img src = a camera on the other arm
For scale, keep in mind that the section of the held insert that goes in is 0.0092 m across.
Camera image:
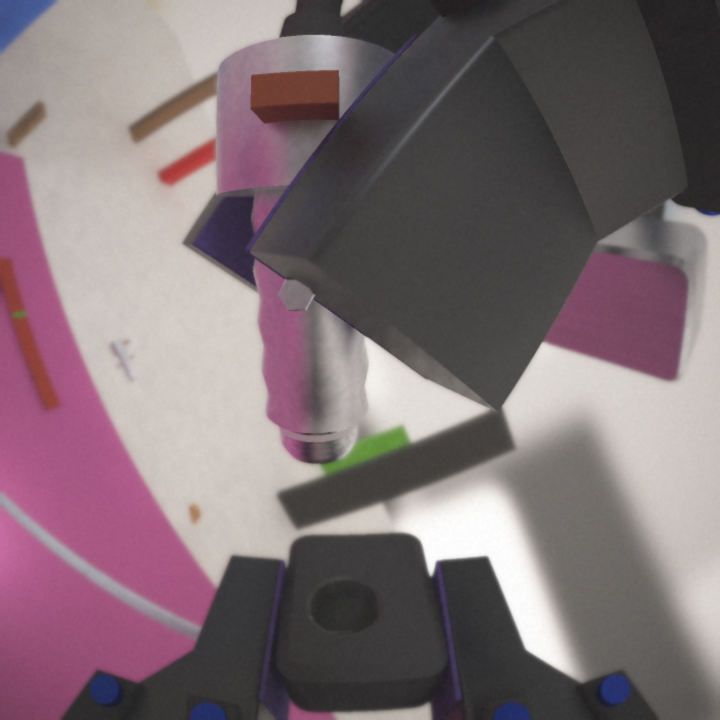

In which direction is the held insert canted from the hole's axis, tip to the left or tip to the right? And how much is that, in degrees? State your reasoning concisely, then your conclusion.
Tip at [319, 445]
30 mm back along its center line: [310, 175]
If it were straight, that would be at [308, 176]
The difference has a component of 1.7 px to the right
At about 10.29 px/mm, that's 1.7 / 10.29 = 0.2 mm
Its tail end leans asin(0.2 / 30) = 0° that way
Answer: 0 degrees
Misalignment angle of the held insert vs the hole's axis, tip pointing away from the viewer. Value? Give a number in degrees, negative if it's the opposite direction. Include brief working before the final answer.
Tip at [319, 445]
30 mm back along its center line: [310, 175]
If it were straight, that would be at [308, 176]
The difference has a component of 0.4 px toward the viewer
At about 1.05 px/mm, that's 0.4 / 1.05 = 0.4 mm
Its tail end leans asin(0.4 / 30) = 1° that way, so its tip points away from the viewer
Answer: 1
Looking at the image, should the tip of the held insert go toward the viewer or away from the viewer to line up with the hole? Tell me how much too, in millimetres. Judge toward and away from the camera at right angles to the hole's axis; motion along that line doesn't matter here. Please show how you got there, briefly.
Tip at [319, 445], hole at [344, 604]
Gap along the axis ≈ 26.2 mm
Pushed straight in, it lands at [329, 581]
Its miss has a component of 23.1 px away from the viewer
Scale that way ≈ 5.02 px/mm
Offset = 23.1 / 5.02 = 4.6 mm
Answer: toward, 4.6 mm
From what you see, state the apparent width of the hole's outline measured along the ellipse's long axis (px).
70 px
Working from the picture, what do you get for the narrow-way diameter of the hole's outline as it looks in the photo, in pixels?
54 px
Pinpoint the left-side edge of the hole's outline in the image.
[309, 605]
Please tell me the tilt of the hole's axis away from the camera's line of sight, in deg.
34 degrees
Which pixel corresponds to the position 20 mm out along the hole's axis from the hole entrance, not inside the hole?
[340, 509]
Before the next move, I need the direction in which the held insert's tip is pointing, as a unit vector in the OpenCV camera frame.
[0.00, 0.93, 0.36]
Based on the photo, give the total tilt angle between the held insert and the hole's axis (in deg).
1 degree
